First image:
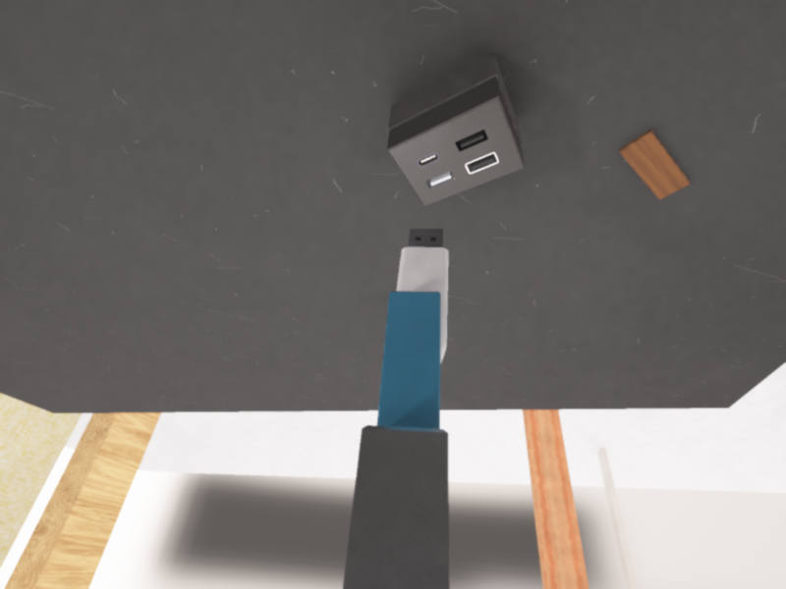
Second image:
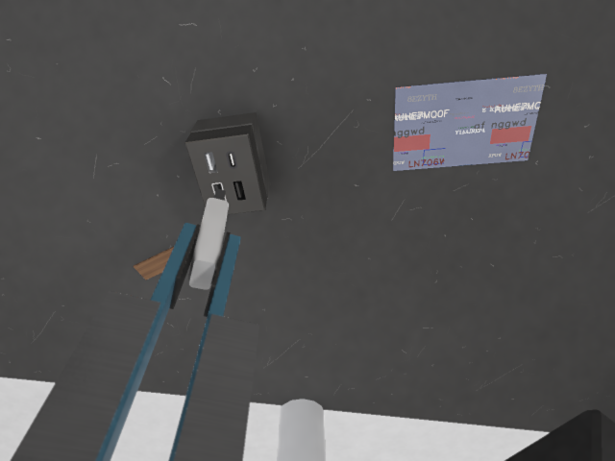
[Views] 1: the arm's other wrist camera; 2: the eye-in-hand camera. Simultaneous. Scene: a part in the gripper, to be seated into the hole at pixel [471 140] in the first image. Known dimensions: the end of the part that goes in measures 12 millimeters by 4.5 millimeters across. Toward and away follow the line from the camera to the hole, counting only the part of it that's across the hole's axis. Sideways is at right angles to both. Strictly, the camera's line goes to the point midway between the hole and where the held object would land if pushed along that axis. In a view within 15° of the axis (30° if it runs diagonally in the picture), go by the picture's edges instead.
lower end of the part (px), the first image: (426,232)
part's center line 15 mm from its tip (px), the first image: (424,262)
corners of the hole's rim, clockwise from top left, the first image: (454,142), (484,129), (488,139), (459,152)
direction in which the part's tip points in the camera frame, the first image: [0.11, -0.78, 0.62]
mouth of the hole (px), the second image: (239,190)
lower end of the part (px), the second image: (218,200)
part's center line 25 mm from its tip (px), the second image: (211,230)
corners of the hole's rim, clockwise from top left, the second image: (232,181), (241,180), (246,199), (237,200)
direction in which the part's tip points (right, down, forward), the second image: [-0.07, -0.54, 0.84]
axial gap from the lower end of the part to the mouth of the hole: 43.6 mm
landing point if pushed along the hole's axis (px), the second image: (232,160)
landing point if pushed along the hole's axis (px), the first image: (428,159)

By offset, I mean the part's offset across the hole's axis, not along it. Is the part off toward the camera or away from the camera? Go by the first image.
away from the camera

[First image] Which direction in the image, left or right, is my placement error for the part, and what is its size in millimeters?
Left, 17.6 mm

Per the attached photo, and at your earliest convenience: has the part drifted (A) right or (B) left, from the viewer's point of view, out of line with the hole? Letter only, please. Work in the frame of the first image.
B

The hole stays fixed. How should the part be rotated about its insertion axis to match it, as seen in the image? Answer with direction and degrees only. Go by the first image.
counterclockwise 26 degrees

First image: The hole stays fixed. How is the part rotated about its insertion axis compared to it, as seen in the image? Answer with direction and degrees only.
clockwise 26 degrees

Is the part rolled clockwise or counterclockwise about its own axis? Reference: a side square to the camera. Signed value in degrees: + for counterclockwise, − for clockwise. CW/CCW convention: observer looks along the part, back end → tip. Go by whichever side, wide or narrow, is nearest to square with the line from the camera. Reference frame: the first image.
3

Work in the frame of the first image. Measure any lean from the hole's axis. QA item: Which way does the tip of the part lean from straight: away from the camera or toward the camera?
The tip leans 4° away from the camera.

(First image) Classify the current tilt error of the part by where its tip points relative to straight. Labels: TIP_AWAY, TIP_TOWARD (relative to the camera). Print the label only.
TIP_AWAY
